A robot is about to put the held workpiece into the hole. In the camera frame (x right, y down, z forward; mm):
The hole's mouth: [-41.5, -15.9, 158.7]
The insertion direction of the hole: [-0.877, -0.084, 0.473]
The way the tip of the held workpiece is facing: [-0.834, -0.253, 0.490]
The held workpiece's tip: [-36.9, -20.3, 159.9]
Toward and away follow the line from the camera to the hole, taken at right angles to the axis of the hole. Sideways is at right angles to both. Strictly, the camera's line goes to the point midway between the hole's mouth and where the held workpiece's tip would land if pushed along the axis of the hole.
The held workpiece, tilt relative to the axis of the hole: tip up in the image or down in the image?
up
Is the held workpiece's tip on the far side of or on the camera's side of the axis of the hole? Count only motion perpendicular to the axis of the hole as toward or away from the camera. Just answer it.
far side
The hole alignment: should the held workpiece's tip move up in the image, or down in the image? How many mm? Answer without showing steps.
4.4 mm down
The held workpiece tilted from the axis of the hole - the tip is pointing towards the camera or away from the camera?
away
